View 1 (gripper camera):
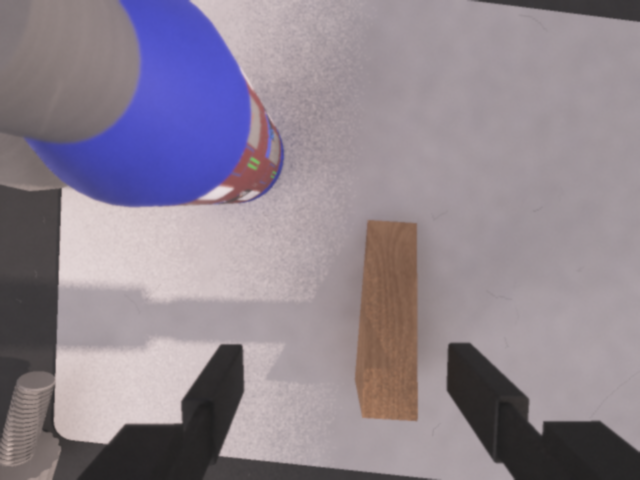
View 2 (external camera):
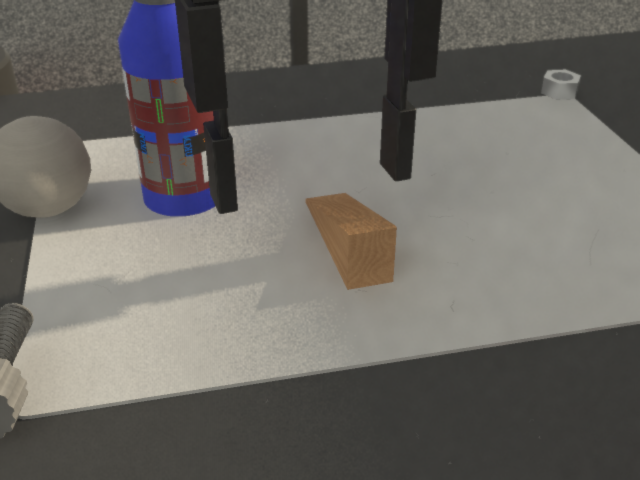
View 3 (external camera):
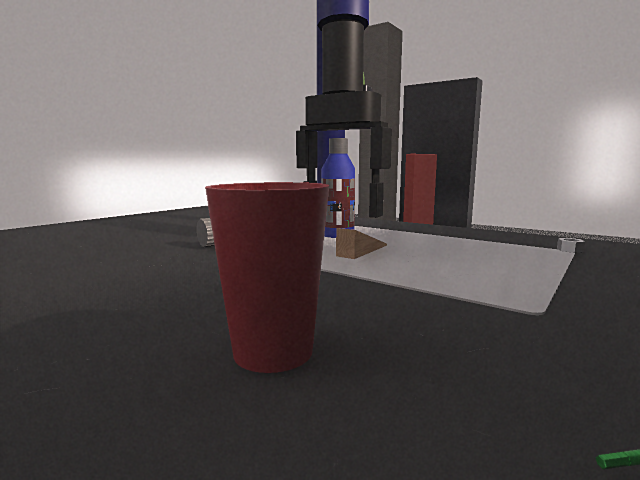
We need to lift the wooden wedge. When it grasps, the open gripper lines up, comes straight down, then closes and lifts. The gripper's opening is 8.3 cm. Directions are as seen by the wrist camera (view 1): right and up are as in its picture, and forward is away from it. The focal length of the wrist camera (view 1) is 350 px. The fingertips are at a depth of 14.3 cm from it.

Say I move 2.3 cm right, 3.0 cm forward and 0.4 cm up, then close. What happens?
It's held firmly, and lifts cleanly.

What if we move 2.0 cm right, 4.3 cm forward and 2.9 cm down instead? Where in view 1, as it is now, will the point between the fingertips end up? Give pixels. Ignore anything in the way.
(377, 392)

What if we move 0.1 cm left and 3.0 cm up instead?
(343, 294)
